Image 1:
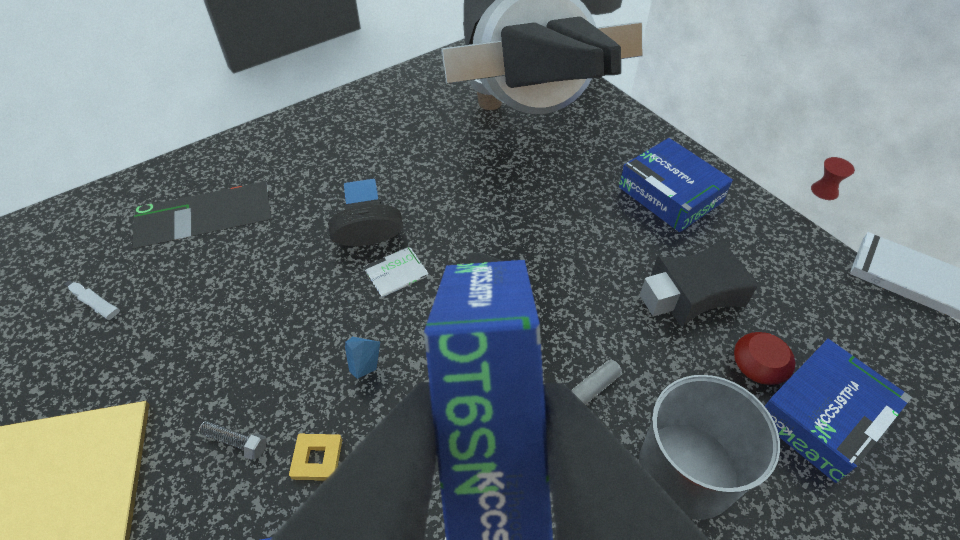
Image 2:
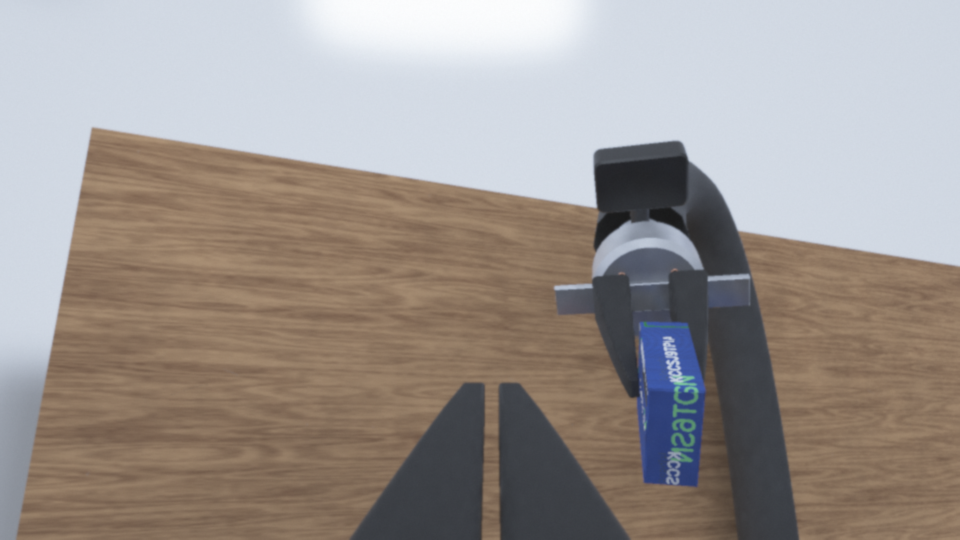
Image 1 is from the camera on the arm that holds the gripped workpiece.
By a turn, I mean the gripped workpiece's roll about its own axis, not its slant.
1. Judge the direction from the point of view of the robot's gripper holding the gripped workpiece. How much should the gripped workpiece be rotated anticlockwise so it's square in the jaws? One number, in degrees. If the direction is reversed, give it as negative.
-5
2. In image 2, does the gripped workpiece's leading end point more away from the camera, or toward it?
Toward
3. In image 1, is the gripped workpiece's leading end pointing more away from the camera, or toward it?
Away
